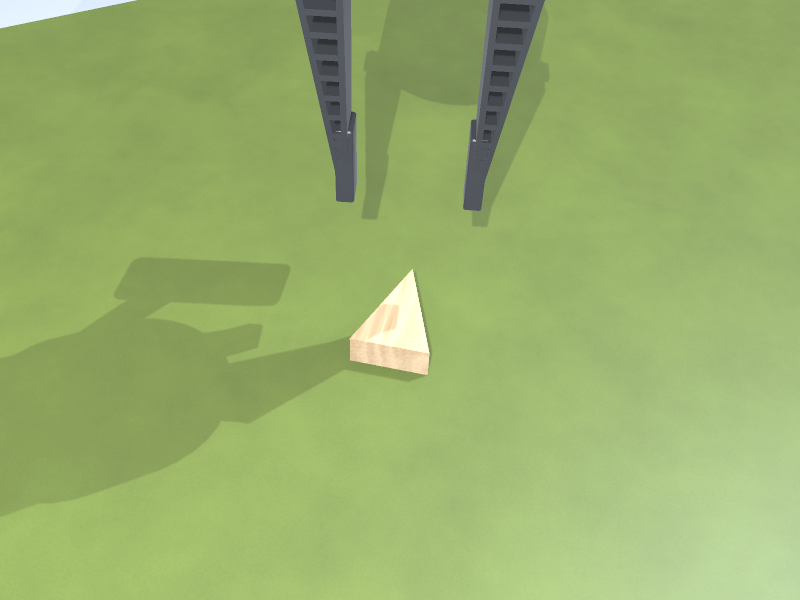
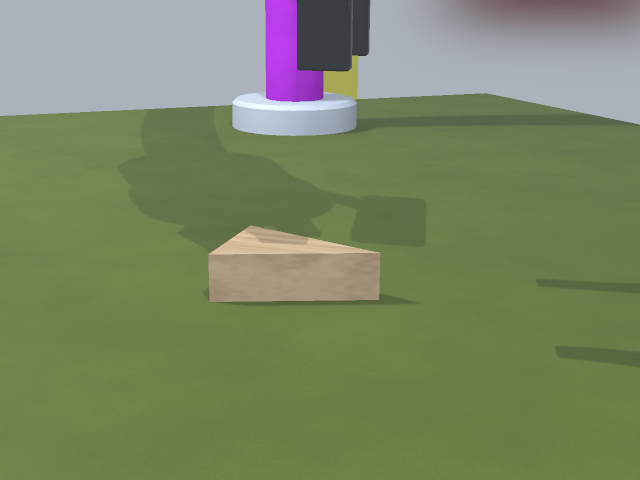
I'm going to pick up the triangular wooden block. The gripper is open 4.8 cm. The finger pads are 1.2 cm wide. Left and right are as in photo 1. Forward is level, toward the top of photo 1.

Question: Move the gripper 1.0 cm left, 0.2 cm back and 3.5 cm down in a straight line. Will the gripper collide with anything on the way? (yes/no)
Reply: no
